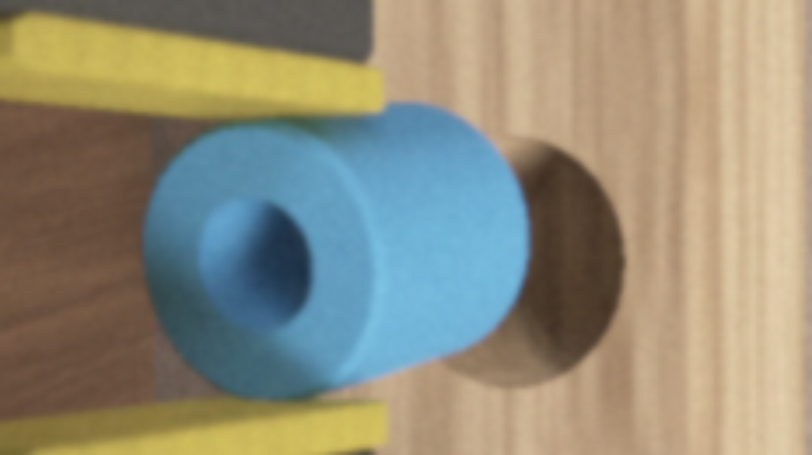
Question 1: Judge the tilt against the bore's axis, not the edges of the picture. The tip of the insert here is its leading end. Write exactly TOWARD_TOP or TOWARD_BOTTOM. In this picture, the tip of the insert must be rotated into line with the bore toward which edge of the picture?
TOWARD_BOTTOM
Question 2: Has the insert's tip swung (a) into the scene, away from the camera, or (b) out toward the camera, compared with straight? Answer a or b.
b
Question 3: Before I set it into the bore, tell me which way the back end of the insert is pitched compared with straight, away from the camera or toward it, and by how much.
Away from the camera by 3°
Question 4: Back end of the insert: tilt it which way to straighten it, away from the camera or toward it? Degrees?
Toward the camera, 3°
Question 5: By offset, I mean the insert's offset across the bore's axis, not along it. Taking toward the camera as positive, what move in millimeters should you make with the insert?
-3.6 mm
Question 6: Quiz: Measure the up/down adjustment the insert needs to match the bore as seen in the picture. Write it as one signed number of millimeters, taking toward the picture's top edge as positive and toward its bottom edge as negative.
-2.0 mm
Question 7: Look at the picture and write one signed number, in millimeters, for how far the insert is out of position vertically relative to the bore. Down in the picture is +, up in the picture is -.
-2.0 mm
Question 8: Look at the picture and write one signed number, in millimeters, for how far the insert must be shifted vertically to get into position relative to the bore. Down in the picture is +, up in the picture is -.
+2.0 mm
